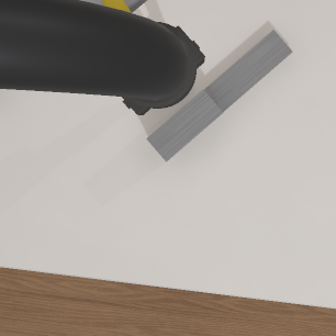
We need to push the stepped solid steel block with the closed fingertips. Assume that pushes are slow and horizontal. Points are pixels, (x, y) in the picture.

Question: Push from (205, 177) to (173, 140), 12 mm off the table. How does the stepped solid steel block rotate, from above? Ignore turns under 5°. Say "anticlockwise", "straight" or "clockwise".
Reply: clockwise
